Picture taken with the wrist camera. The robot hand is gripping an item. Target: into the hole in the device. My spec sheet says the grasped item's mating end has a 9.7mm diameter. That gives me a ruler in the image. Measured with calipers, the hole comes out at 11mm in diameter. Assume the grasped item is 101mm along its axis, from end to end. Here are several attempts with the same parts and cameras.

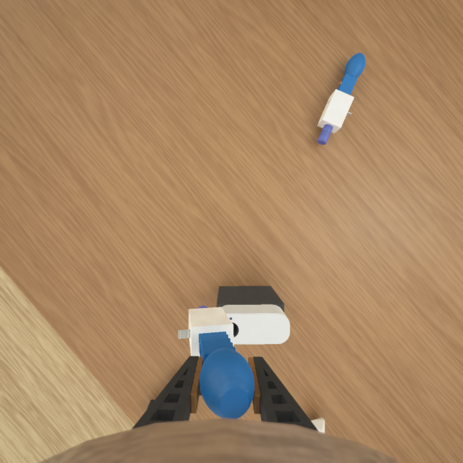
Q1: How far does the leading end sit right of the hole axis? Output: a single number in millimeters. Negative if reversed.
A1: -22
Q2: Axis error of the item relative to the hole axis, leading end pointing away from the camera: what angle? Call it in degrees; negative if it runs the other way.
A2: 5.8
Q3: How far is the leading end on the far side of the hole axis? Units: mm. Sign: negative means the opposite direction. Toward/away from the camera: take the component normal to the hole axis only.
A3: -15
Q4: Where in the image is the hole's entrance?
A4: (230, 330)

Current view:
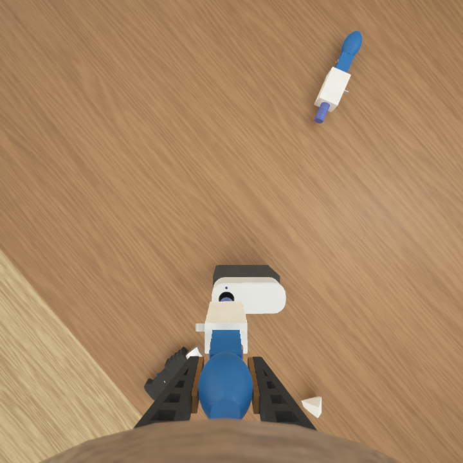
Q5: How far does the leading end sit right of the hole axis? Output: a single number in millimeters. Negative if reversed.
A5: 0
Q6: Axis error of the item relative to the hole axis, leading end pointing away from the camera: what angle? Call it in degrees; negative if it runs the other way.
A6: 0.0
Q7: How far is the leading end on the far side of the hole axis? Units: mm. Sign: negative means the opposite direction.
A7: 0
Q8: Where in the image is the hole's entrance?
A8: (226, 299)

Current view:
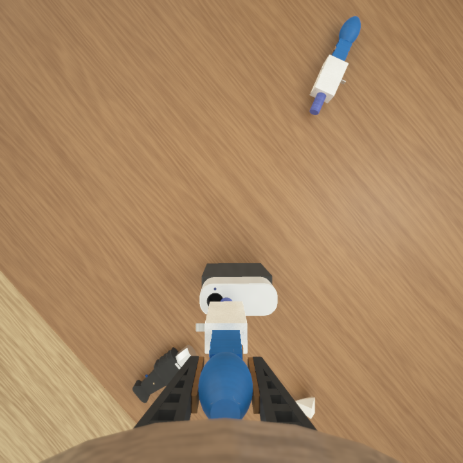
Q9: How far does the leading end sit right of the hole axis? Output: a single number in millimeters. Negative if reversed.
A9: 8
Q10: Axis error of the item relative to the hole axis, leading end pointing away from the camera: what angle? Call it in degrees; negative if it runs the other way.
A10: 1.3
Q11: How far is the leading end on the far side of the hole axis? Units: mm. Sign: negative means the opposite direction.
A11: 1
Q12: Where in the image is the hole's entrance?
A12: (215, 301)

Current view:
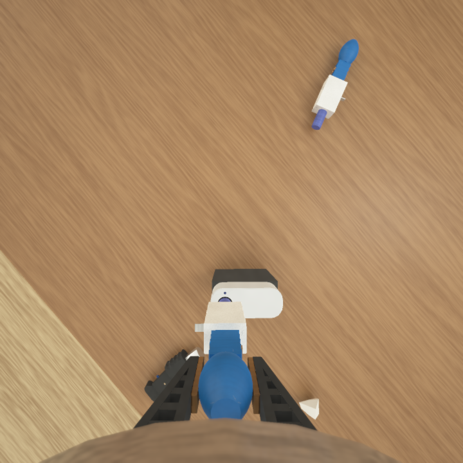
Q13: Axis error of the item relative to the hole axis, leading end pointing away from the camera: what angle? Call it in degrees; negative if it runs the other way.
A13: 0.3
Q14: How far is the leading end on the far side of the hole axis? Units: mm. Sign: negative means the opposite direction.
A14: -5
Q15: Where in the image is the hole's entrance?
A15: (225, 304)

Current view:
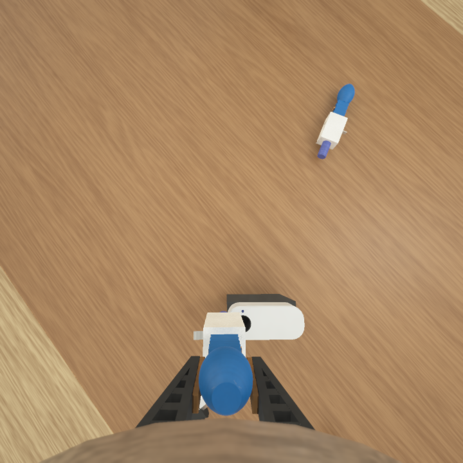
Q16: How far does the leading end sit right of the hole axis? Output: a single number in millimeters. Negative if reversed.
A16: -14
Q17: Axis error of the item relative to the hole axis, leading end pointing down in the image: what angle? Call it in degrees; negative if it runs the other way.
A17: -2.1
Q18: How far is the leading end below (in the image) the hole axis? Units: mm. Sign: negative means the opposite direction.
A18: -5
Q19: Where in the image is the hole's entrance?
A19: (242, 323)

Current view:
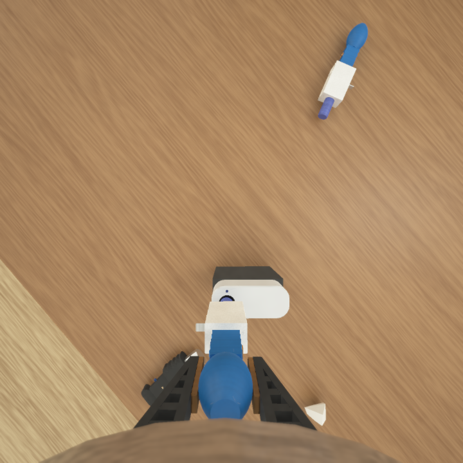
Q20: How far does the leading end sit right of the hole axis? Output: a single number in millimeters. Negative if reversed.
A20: 0
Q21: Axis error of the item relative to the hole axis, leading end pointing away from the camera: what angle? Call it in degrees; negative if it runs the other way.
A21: 0.0
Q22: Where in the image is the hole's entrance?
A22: (227, 303)

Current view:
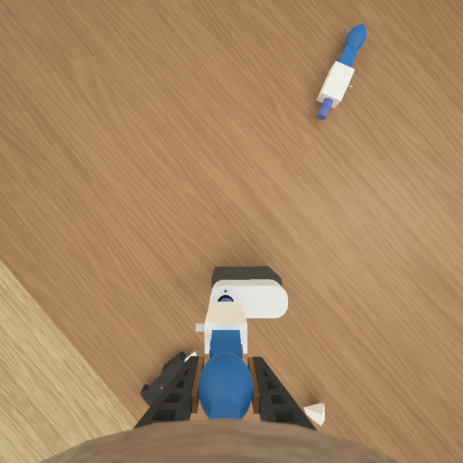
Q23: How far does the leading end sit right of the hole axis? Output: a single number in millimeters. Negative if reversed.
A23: 0
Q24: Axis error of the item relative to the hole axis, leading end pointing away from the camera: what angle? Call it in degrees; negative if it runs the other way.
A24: 0.0
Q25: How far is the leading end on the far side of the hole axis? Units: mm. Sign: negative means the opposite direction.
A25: 0
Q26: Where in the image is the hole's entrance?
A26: (225, 303)

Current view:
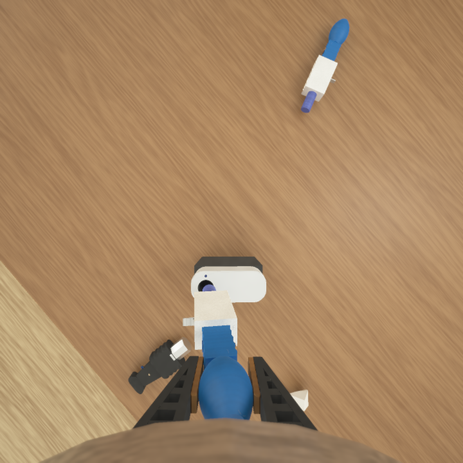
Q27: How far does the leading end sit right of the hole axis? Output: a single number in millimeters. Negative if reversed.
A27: 3
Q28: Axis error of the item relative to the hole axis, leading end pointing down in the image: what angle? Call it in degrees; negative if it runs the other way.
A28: -8.0
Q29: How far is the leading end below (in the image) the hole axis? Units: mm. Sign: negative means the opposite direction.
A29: 0
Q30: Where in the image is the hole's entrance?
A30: (205, 287)
